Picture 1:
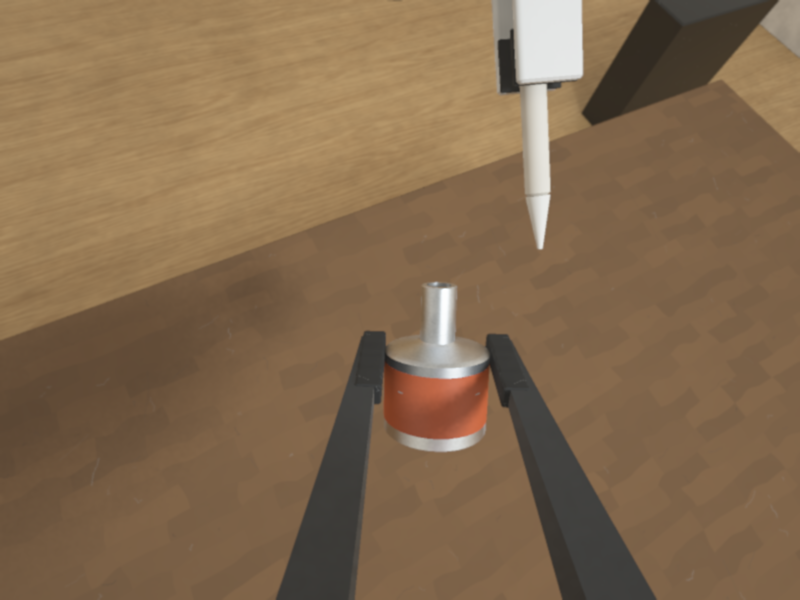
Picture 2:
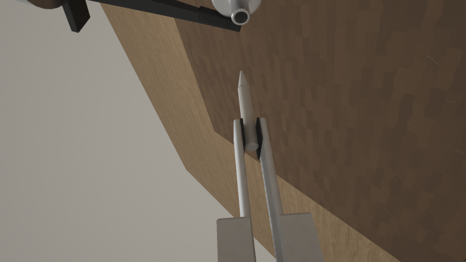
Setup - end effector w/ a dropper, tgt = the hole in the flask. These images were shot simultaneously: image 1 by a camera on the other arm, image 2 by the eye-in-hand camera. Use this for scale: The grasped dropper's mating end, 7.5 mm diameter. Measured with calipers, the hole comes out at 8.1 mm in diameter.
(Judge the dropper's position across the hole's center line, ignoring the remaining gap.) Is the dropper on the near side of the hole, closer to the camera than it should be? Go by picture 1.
No
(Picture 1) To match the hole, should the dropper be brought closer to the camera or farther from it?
Closer
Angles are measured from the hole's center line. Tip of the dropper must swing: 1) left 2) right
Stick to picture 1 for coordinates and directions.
1
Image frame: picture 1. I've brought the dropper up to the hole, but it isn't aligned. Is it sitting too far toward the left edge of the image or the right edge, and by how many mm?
The right edge, 31.2 mm
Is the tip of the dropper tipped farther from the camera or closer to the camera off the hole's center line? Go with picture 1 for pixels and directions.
farther
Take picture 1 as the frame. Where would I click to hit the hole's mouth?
[439, 284]
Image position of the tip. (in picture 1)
[539, 248]
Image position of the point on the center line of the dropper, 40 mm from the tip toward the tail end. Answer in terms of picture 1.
[534, 119]
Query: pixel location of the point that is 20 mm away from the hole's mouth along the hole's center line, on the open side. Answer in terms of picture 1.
[441, 221]
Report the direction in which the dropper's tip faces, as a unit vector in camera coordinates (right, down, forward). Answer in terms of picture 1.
[0.11, 0.97, 0.23]
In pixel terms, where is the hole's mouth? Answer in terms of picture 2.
[241, 17]
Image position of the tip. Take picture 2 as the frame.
[241, 71]
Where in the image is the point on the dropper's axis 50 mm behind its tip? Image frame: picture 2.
[249, 128]
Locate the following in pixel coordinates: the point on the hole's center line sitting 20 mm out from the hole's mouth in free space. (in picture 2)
[244, 40]
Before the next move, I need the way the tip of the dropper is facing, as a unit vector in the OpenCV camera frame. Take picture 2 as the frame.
[-0.07, -0.79, 0.61]
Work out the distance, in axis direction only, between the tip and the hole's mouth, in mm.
11.5 mm
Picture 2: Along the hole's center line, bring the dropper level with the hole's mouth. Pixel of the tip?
[239, 59]
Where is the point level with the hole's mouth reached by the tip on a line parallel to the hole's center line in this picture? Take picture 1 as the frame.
[537, 283]
